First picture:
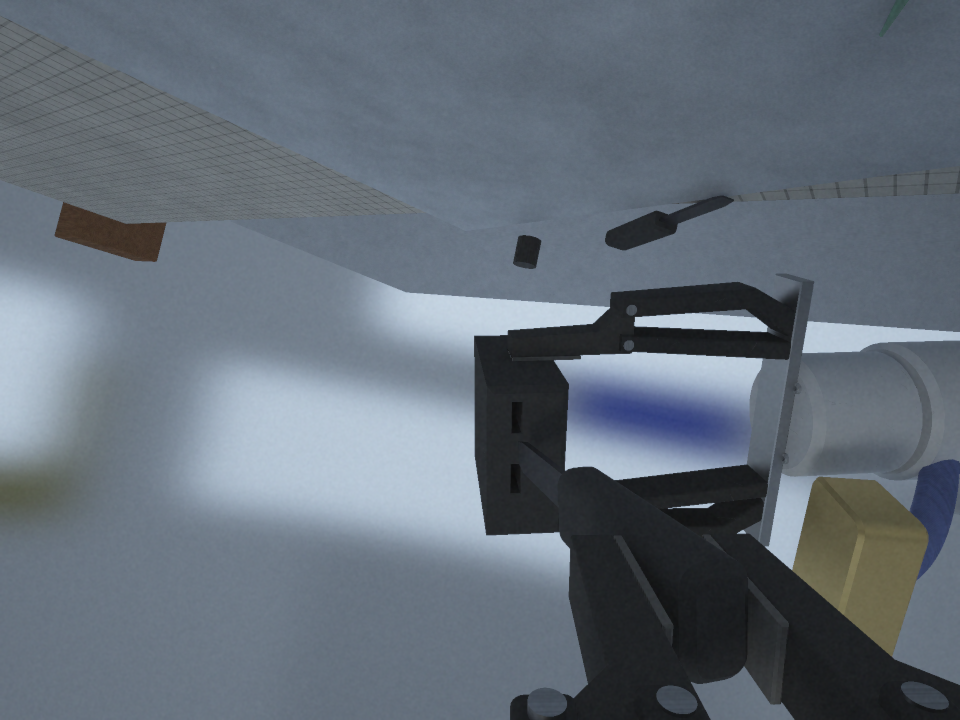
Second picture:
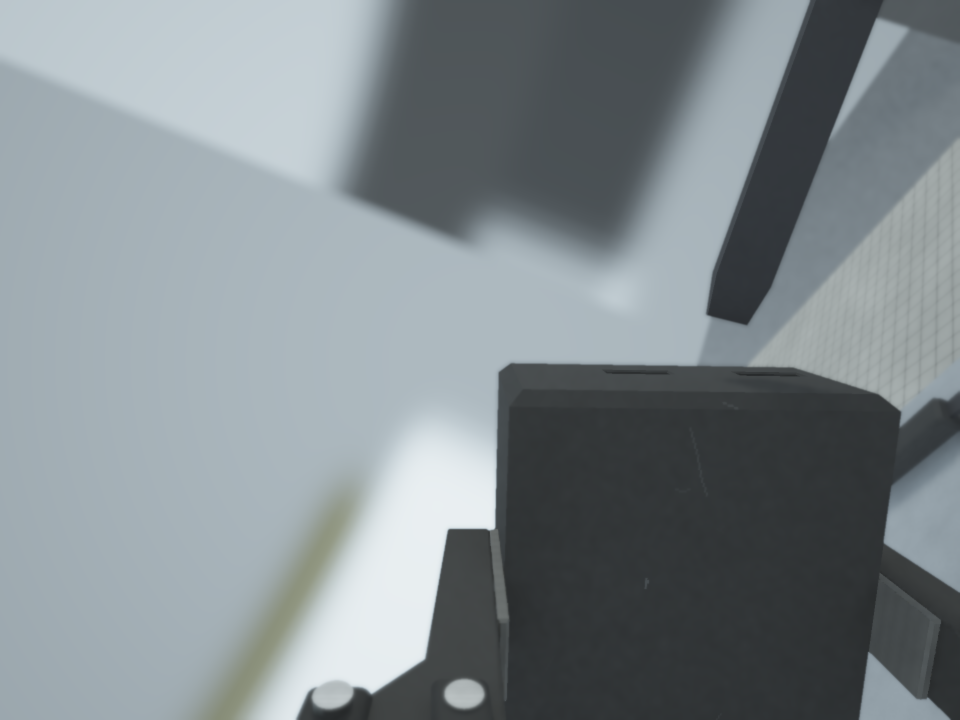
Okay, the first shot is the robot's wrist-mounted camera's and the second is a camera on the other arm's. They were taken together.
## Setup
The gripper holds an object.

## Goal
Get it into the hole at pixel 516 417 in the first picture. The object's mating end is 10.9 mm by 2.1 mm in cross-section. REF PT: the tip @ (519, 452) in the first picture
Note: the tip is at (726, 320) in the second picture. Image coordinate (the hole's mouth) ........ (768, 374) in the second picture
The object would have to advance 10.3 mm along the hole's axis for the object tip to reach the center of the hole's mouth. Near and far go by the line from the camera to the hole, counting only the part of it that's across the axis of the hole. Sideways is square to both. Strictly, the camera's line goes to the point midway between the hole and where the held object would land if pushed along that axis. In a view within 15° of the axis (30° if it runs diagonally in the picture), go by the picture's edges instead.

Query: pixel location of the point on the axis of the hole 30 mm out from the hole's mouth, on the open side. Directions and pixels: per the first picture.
(529, 454)
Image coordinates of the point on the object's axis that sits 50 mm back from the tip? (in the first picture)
(567, 494)
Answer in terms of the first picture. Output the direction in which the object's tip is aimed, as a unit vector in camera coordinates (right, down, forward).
[-0.20, -0.08, 0.98]
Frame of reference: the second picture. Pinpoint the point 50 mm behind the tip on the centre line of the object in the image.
(832, 37)
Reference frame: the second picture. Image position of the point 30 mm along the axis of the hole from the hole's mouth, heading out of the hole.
(784, 215)
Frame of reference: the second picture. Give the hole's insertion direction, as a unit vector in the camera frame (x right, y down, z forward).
[-0.02, 0.99, 0.16]
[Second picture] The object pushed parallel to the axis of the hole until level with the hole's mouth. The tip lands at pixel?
(721, 373)
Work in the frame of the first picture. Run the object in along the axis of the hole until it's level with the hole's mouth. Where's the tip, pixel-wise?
(516, 440)
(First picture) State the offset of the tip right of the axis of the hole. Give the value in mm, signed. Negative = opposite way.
-3
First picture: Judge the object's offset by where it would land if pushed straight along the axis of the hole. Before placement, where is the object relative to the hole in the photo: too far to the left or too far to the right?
It's too far to the left.
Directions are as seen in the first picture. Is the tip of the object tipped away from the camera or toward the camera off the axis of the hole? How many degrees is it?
away, 10 degrees
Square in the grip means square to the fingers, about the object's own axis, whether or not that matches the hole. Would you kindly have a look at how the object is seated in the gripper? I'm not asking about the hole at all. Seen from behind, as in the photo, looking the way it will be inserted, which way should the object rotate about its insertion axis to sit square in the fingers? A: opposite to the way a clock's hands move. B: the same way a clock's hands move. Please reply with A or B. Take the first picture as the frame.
B
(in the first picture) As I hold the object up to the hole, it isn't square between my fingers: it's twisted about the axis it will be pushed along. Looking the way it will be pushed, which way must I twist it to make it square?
Clockwise
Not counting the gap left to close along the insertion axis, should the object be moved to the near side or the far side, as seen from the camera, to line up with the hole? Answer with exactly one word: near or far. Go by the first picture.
near
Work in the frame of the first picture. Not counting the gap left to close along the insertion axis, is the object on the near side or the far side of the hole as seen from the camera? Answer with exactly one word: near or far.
far
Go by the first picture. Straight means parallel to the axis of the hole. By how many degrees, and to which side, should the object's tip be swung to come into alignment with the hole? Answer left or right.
11 degrees, right
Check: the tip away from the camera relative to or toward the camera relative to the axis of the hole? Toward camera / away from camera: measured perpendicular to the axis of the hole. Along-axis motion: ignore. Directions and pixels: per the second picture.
toward
